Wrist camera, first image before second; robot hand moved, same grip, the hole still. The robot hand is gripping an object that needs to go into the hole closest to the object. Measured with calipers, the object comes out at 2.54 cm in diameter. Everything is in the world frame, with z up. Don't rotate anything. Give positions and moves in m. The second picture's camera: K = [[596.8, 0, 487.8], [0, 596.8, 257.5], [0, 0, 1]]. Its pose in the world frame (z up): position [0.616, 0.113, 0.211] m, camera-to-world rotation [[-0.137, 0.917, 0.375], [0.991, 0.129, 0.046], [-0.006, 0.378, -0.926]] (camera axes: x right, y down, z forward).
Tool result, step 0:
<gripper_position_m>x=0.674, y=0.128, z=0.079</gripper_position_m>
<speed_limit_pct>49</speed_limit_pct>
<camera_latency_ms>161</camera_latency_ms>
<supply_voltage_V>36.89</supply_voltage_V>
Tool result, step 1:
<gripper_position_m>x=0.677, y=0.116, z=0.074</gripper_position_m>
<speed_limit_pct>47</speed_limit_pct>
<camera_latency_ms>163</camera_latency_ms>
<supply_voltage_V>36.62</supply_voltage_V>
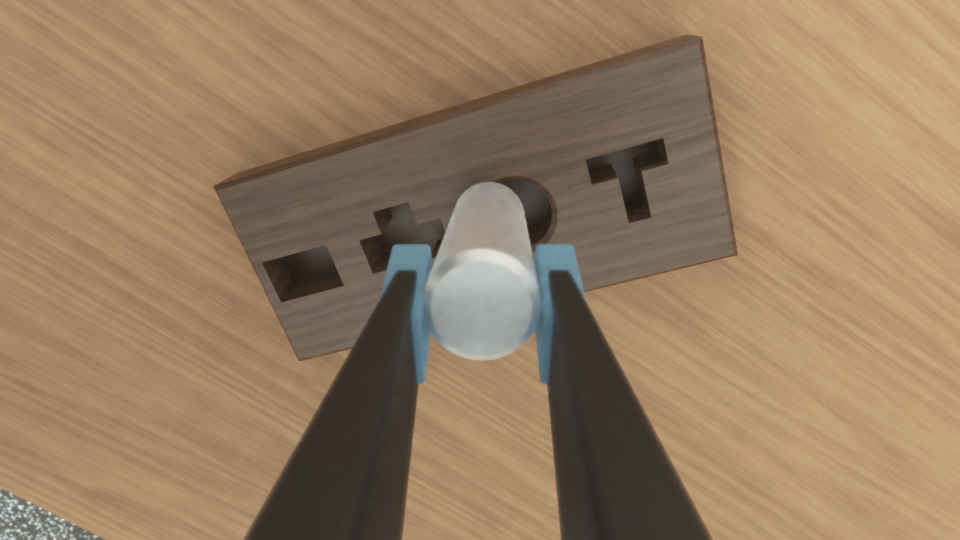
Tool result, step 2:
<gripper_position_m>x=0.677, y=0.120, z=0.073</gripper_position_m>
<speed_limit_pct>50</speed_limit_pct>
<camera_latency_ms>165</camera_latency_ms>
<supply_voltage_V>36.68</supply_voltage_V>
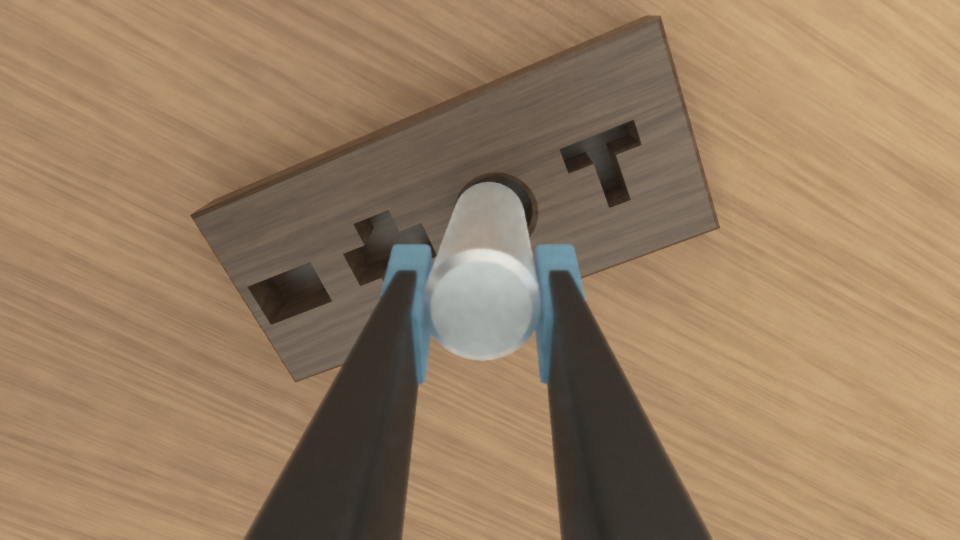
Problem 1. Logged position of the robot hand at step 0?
x=0.674, y=0.128, z=0.079

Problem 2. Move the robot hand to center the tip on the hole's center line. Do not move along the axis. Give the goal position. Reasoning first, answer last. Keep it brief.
Now at x=0.677, y=0.120, z=0.073
Move by x=0.000, y=0.002, z=0.000
x: 0.677 + 0.000 = 0.677
y: 0.120 + 0.002 = 0.122
z: 0.073 + 0.000 = 0.073
So: x=0.677, y=0.122, z=0.073

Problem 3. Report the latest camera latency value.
165 ms
